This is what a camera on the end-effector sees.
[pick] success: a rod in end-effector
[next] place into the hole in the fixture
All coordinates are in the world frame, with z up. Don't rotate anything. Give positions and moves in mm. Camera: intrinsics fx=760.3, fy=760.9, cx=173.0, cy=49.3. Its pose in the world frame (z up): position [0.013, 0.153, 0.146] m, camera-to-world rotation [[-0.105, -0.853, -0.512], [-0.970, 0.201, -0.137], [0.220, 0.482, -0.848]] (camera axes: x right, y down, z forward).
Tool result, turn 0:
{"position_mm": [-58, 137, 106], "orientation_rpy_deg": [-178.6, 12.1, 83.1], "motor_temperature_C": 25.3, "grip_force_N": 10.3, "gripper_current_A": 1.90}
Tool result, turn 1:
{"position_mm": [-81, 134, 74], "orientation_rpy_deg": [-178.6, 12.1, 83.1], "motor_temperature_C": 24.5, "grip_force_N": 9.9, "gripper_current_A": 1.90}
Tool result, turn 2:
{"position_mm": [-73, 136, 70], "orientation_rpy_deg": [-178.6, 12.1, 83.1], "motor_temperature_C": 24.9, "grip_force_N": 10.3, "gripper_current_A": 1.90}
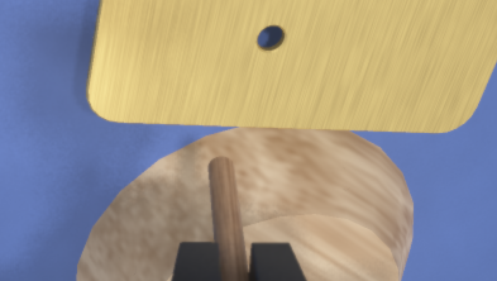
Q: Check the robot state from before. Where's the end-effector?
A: [-73, 136, 70]
